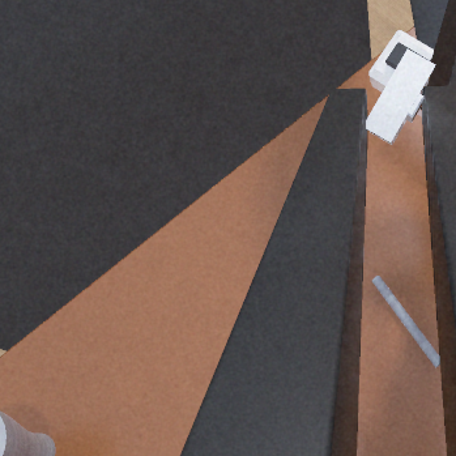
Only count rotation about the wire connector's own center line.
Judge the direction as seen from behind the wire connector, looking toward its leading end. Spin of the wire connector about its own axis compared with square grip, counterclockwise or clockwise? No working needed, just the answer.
Clockwise
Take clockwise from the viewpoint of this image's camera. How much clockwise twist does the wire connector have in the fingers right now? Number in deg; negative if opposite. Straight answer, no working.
+31.2
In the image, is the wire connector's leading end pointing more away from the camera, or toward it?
Away
